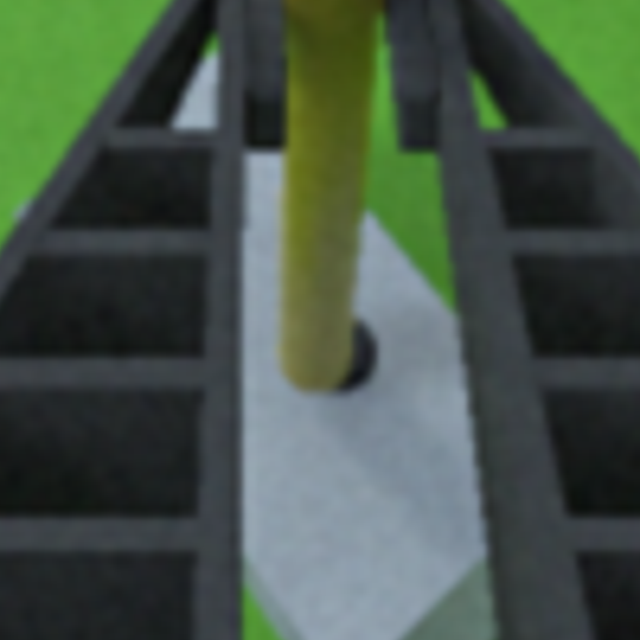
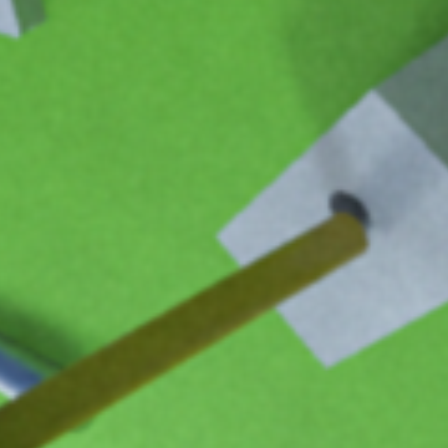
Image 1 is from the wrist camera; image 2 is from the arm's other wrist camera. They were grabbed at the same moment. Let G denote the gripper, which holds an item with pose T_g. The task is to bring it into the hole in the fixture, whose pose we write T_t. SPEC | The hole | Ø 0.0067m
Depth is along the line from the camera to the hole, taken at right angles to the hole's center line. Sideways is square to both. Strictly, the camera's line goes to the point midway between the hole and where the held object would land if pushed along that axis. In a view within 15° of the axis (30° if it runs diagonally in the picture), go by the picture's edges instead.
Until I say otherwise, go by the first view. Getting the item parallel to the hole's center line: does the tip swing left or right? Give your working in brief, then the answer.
Tip at (313, 354)
50 mm back along its center line: (329, 84)
If it were straight, that would be at (241, 92)
The difference has a component of 86.7 px right
At about 14.87 px/mm, that's 86.7 / 14.87 = 5.8 mm
Its tail end leans asin(5.8 / 50) = 7° that way, so its tip points left
Answer: Right
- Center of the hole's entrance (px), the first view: (339, 352)
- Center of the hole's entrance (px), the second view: (349, 212)
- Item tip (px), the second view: (348, 234)
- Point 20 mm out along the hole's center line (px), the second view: (247, 291)
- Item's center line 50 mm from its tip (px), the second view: (51, 408)
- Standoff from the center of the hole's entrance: 1.9 mm
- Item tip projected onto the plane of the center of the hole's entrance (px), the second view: (357, 227)
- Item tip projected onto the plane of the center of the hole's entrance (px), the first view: (315, 362)
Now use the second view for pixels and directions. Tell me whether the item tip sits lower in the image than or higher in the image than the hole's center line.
Lower
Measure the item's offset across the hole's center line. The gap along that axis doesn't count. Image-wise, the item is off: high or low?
Low
